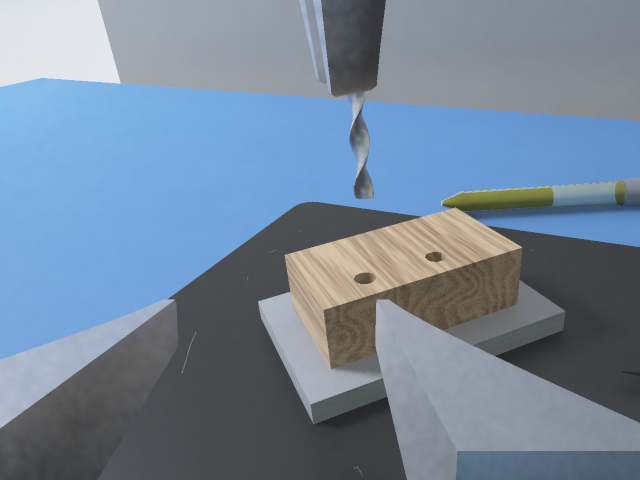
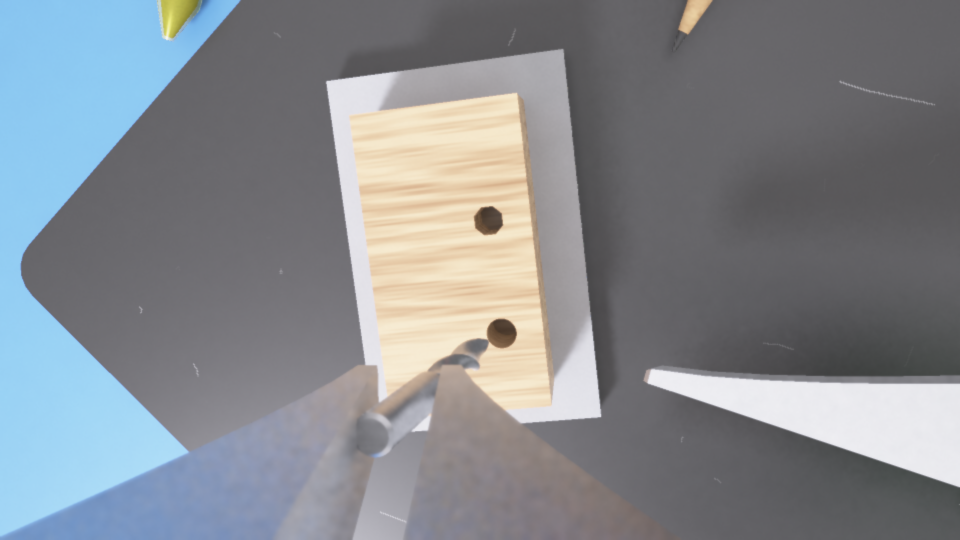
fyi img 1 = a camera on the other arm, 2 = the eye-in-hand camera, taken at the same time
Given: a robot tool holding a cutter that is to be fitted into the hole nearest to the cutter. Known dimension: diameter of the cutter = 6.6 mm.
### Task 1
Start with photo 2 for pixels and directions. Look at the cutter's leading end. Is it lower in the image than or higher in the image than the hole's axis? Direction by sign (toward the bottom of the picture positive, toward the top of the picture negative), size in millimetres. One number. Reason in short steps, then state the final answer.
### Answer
Leading end at [477, 350], hole at [501, 333]
Gap along the axis ≈ 28.9 mm
Pushed straight in, it lands at [491, 323]
Its miss has a component of 10.1 px toward the top of the picture
Scale that way ≈ 3.93 px/mm
Offset = 10.1 / 3.93 = 2.6 mm
=> -2.6

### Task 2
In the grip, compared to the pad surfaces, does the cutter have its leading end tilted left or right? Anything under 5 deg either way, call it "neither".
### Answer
Right

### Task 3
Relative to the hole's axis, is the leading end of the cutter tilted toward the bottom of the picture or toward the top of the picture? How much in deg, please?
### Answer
Down, 2 deg

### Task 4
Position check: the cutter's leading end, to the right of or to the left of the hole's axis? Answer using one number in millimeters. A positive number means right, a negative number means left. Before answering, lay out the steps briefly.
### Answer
Leading end at [477, 350], hole at [501, 333]
Gap along the axis ≈ 28.9 mm
Pushed straight in, it lands at [491, 323]
Its miss has a component of 9.9 px left
Scale that way ≈ 3.99 px/mm
Offset = 9.9 / 3.99 = 2.5 mm
=> -2.5

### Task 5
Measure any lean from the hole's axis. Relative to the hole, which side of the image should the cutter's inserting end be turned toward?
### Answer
Left
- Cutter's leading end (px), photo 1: [364, 197]
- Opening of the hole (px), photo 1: [365, 278]
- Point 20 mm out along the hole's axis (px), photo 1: [361, 226]
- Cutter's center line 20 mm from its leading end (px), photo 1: [359, 136]
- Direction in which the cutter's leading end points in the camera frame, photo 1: [0.11, 0.93, 0.34]
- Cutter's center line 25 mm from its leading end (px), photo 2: [444, 376]
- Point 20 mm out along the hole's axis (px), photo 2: [493, 352]
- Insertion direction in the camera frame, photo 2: [0.12, -0.14, 0.98]
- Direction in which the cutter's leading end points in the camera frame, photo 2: [0.24, -0.10, 0.96]
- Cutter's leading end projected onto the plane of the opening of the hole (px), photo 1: [369, 273]
